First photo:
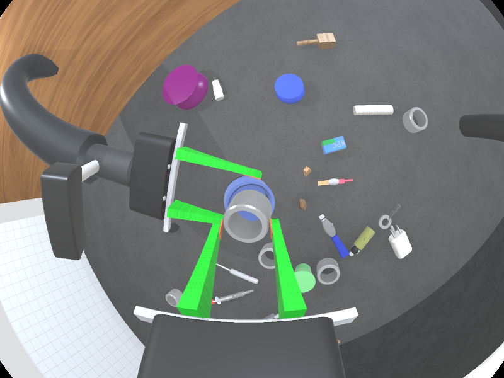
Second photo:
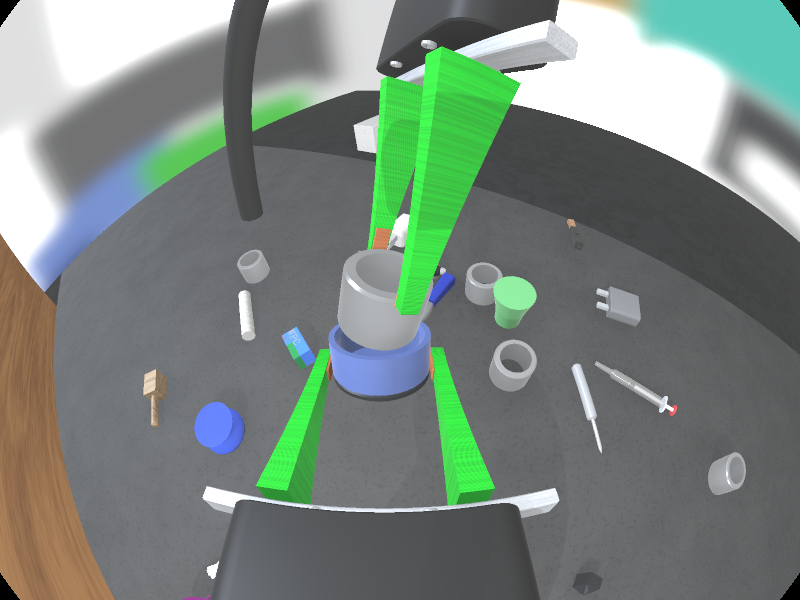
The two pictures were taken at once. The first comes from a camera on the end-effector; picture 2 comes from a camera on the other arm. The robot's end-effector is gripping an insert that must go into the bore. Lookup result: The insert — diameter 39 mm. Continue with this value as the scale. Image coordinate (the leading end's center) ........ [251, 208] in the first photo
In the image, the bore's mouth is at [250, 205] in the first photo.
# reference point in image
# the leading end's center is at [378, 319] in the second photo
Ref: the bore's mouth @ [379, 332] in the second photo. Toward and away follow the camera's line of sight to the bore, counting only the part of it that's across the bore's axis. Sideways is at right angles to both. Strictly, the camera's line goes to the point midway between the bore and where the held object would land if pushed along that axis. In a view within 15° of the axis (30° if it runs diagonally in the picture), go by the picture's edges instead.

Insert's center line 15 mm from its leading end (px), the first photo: [248, 216]
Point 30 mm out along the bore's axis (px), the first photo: [256, 219]
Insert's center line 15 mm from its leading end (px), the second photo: [383, 295]
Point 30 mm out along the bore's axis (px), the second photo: [376, 273]
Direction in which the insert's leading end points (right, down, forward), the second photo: [-0.22, 0.76, 0.61]
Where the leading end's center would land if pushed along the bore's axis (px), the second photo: [378, 333]
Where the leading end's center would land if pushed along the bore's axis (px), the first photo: [249, 205]
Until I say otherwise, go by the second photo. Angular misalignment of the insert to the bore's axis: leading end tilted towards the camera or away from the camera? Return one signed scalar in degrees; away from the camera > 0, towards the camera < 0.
19
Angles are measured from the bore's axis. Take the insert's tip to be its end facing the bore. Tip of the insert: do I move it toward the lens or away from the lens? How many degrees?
Toward the lens, 19°
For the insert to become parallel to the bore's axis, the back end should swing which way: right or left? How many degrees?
12° left
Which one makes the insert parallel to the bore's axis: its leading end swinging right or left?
Right
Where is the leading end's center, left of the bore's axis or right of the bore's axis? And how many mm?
0.3 mm left
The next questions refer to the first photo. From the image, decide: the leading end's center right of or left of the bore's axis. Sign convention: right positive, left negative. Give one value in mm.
-0.3
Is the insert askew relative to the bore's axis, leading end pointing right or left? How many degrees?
22° right
